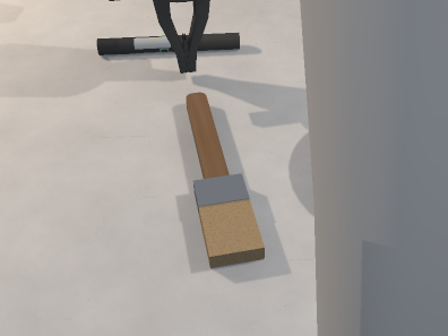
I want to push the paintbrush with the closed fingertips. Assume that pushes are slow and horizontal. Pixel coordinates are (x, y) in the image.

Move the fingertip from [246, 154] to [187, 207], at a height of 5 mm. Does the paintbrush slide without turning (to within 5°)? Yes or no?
Yes
